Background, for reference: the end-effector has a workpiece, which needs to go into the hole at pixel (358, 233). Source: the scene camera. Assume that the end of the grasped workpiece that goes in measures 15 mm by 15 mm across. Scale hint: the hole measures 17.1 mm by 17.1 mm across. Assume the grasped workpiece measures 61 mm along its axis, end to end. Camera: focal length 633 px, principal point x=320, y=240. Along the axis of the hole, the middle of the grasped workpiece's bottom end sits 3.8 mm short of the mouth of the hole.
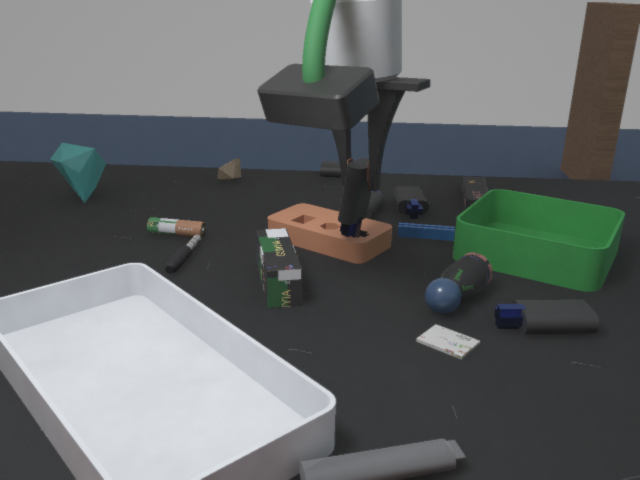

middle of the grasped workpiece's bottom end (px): x=349, y=233
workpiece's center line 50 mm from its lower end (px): x=360, y=176
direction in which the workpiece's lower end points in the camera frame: [-0.15, 0.88, 0.45]
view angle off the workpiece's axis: 64.6 degrees
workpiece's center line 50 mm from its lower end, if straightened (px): x=351, y=174
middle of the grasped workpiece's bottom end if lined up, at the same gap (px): x=358, y=229
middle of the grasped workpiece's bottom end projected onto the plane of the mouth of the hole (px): x=349, y=238

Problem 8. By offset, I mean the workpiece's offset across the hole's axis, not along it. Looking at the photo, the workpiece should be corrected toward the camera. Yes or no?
No

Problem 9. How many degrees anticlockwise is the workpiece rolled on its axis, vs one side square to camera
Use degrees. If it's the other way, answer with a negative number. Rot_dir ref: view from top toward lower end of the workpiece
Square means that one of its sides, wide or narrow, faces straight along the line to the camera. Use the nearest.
-29.0

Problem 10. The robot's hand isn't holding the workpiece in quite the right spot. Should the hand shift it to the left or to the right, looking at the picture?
It should shift it to the right.

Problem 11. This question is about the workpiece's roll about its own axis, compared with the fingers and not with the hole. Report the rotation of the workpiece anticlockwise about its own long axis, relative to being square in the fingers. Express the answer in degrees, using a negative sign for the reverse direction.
+0.1

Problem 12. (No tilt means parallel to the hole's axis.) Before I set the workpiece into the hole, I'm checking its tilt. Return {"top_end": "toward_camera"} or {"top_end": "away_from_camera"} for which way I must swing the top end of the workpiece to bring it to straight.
{"top_end": "away_from_camera"}

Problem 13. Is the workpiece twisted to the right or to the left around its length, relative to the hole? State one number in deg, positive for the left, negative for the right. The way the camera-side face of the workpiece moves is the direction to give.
0.0

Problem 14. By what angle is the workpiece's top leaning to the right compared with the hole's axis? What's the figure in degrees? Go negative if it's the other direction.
+7.9

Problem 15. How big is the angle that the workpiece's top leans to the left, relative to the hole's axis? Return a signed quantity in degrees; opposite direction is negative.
-7.9
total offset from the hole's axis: 13 mm
